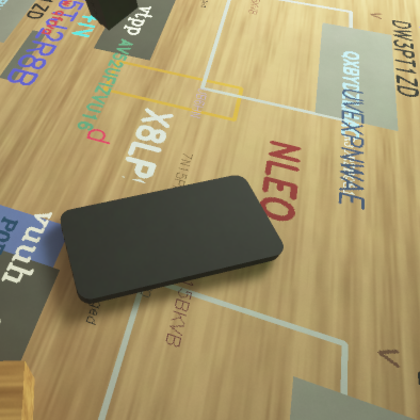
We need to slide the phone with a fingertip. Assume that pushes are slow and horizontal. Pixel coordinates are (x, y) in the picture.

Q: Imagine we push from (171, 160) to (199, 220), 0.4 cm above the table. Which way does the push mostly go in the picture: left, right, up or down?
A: down

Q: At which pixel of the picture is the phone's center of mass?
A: (168, 234)

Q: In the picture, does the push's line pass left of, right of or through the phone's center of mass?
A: Right of it

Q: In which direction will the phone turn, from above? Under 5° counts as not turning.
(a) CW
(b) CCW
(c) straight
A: a
